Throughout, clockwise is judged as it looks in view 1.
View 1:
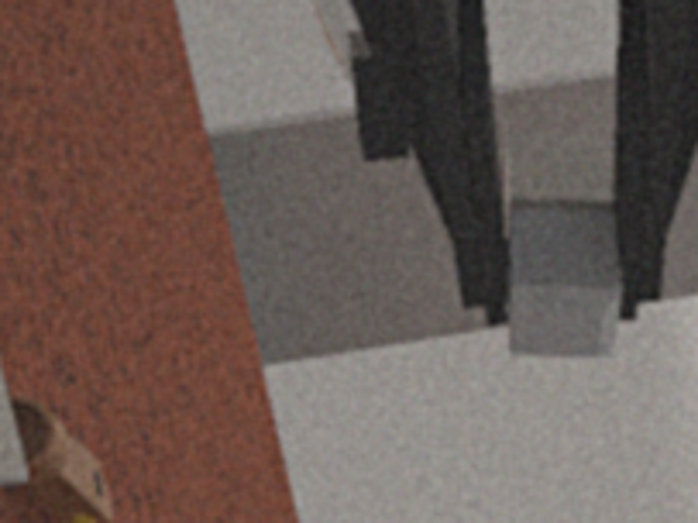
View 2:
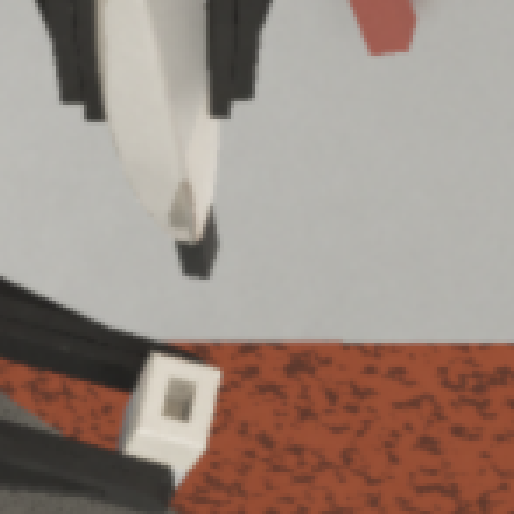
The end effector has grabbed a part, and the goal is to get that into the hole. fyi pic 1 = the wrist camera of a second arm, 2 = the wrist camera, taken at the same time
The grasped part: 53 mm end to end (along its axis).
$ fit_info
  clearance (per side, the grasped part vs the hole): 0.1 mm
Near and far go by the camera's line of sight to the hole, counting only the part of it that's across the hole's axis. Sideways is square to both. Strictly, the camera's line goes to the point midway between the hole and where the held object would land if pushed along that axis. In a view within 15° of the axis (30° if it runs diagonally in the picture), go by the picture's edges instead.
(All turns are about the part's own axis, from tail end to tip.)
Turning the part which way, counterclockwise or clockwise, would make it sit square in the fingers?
clockwise
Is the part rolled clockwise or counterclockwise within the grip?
counterclockwise
